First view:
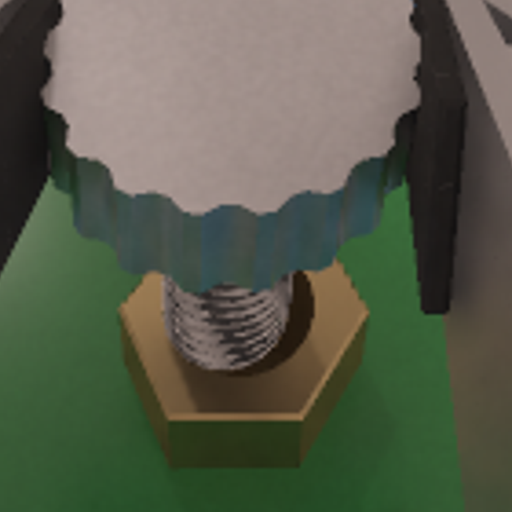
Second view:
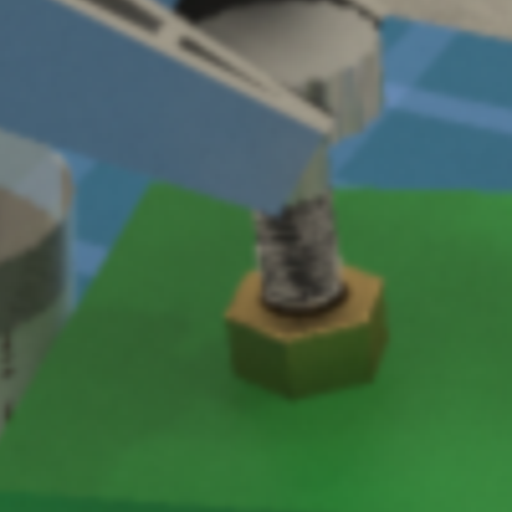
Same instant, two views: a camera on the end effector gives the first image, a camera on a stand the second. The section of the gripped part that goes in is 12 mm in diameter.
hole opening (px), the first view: (245, 307)
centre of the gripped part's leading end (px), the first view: (226, 313)
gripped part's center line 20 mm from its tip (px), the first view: (232, 194)
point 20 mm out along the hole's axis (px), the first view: (248, 191)
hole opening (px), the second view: (304, 295)
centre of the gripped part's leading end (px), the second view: (301, 287)
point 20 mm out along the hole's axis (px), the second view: (290, 173)
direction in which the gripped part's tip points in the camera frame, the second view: [0.15, 0.89, 0.44]
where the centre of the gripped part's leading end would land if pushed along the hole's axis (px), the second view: (301, 289)
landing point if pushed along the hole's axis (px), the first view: (226, 314)

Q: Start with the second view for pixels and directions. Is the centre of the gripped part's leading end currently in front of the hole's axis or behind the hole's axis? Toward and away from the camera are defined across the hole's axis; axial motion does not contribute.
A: behind

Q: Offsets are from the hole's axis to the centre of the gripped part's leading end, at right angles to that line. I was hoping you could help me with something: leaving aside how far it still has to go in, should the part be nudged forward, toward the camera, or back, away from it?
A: forward

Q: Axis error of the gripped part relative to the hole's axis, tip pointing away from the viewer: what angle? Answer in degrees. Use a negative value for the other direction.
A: 1

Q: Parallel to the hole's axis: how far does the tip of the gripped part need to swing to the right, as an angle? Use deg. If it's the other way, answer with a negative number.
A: 0

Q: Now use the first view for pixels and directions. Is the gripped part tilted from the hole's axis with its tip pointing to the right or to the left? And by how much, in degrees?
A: 1° left
